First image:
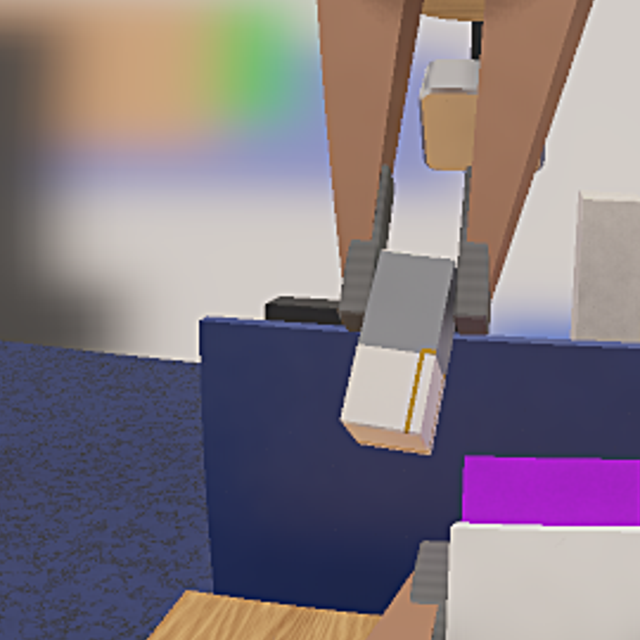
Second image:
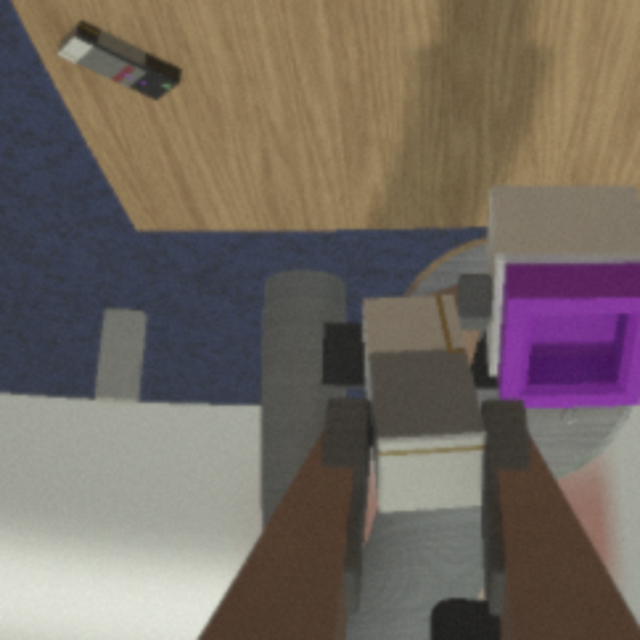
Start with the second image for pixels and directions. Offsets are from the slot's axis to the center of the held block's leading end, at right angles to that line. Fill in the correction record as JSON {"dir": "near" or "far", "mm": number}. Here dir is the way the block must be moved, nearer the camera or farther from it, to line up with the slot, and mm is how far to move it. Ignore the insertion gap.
{"dir": "far", "mm": 15.2}
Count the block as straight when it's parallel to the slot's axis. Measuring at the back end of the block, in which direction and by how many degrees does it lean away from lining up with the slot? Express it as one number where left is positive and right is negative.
-7.0°
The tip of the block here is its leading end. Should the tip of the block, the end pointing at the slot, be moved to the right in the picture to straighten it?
Yes
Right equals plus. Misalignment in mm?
-30.0 mm
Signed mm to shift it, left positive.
-30.0 mm
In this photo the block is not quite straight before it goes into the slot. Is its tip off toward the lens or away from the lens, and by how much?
Away from the lens, 3.6°
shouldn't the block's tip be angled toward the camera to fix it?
yes
